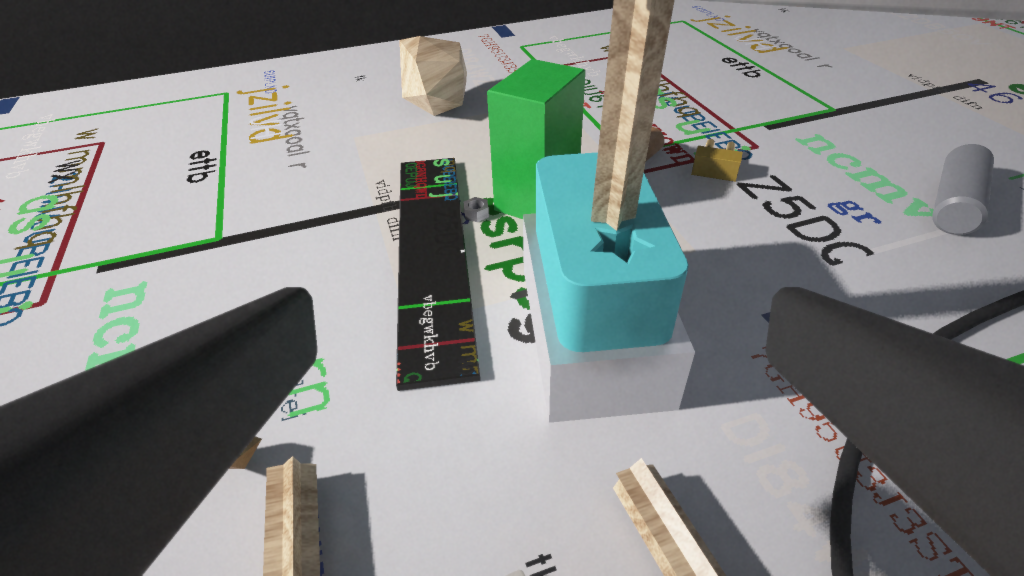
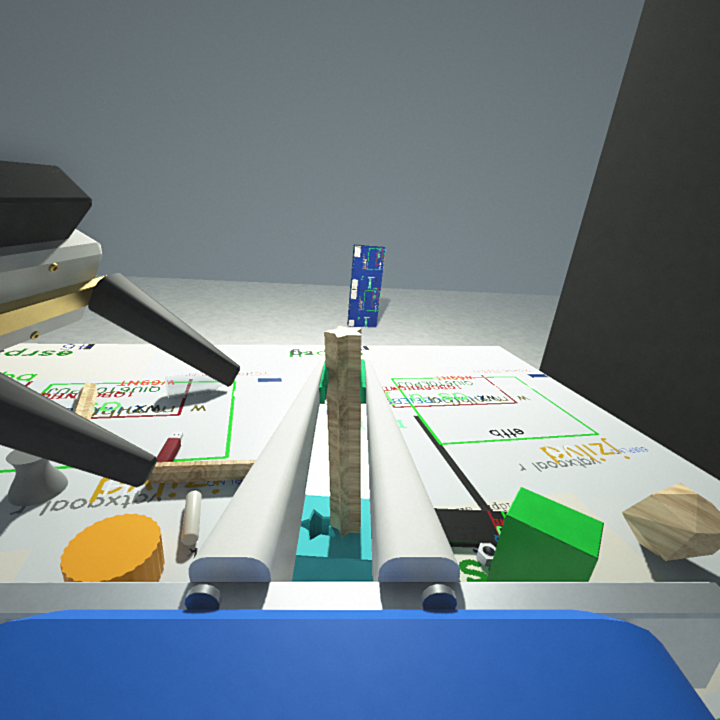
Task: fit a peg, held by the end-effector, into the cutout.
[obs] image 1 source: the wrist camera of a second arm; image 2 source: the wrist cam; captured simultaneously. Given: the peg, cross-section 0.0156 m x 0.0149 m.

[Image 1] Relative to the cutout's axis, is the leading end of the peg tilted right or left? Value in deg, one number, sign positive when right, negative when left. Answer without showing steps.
-1

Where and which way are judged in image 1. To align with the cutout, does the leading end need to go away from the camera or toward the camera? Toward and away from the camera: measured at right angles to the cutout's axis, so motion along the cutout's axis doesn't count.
toward

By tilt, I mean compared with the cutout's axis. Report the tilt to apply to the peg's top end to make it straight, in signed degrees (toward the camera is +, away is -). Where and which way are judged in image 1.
-5°

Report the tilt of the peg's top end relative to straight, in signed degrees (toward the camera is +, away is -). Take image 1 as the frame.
+5°
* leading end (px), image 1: (611, 214)
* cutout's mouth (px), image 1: (620, 242)
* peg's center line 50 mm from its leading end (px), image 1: (630, 80)
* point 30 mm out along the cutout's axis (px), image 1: (630, 162)
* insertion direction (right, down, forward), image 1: [0.03, 0.73, 0.68]
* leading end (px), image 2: (347, 525)
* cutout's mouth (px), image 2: (318, 524)
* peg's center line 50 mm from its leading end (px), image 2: (346, 438)
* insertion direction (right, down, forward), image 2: [-0.09, 0.92, 0.37]
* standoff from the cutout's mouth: 0.9 mm
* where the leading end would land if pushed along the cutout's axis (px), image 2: (346, 527)
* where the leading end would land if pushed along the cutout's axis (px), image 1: (611, 217)

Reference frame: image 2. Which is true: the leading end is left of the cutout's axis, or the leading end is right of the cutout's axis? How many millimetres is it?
right, 14.1 mm

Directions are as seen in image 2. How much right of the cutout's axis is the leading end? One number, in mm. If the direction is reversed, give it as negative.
14.1

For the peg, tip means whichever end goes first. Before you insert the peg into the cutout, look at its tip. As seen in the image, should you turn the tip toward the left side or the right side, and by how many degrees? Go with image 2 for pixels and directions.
The left side, 5 degrees

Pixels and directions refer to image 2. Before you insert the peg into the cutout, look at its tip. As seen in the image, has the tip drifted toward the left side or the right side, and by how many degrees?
The right side, 5 degrees
